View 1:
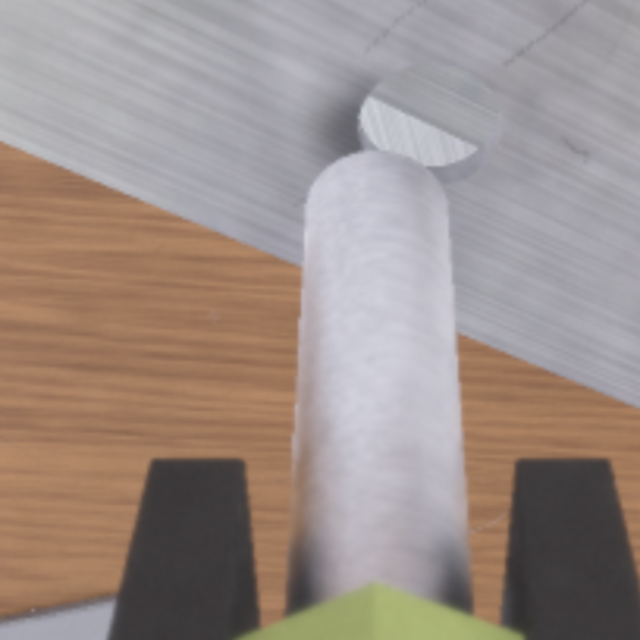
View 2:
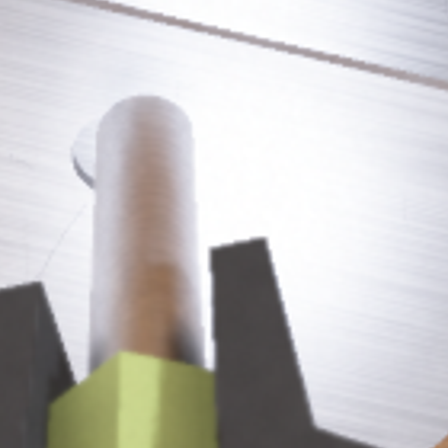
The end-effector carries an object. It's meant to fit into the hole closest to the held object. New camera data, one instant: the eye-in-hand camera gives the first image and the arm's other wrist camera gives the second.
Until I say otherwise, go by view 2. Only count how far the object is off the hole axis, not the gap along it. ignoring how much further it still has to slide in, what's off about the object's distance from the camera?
it's too close
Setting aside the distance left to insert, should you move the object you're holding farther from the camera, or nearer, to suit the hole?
Farther
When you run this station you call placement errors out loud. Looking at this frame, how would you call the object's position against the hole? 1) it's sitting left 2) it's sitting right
2
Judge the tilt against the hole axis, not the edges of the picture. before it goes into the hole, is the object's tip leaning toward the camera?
yes
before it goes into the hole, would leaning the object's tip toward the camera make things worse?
yes
